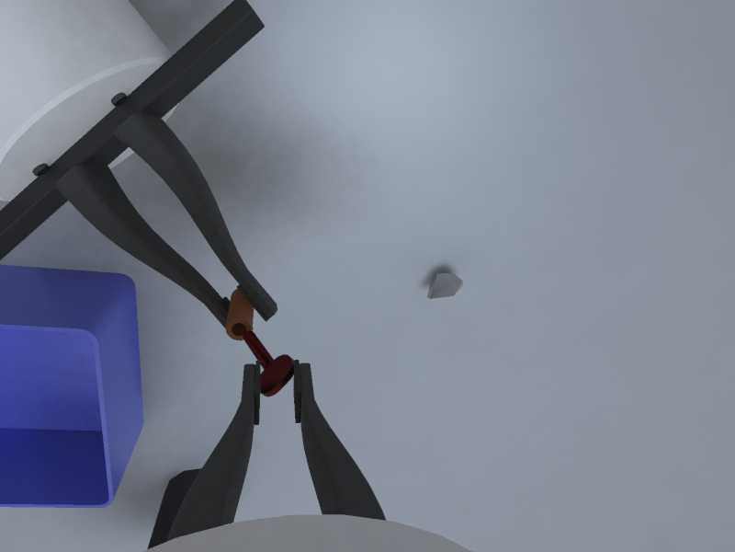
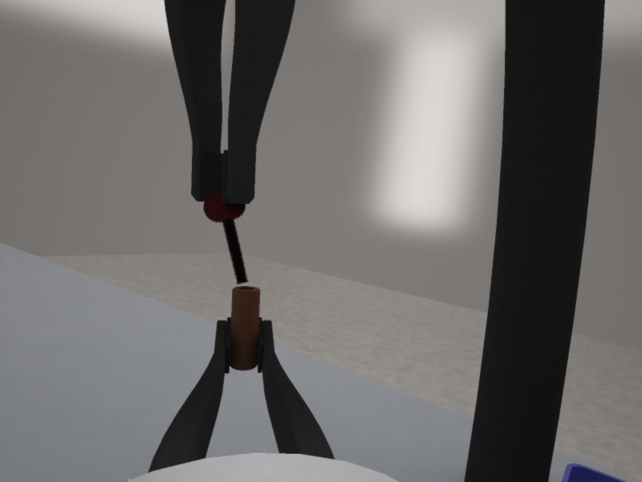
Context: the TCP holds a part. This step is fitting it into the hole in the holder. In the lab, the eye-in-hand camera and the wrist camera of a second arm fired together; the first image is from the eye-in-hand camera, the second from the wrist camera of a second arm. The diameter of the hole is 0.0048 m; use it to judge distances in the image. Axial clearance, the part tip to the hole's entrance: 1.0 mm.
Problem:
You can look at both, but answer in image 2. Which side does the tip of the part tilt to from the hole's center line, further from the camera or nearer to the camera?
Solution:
nearer
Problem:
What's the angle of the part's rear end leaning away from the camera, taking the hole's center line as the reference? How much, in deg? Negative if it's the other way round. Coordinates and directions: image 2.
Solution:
14
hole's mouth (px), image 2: (246, 288)
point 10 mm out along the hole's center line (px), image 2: (247, 255)
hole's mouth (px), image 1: (239, 329)
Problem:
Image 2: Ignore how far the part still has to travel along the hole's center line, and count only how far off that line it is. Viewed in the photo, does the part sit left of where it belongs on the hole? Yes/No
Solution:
Yes
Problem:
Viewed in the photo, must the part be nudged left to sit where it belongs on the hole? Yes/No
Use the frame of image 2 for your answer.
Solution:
No
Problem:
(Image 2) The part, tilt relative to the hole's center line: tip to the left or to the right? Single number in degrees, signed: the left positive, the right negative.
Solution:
-15
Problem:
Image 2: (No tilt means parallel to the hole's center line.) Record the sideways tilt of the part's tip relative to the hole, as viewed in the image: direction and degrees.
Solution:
Right, 15°
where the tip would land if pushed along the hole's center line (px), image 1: (248, 334)
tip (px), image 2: (242, 283)
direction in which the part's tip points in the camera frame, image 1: [-0.50, -0.37, 0.78]
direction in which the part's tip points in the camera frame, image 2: [0.25, 0.96, -0.10]
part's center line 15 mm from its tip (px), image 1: (264, 358)
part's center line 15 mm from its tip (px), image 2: (231, 235)
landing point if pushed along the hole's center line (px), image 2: (242, 286)
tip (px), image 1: (248, 335)
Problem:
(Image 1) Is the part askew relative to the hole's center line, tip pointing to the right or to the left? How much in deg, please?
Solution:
21° left
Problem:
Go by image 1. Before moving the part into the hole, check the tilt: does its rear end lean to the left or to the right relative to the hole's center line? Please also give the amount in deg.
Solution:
21° right
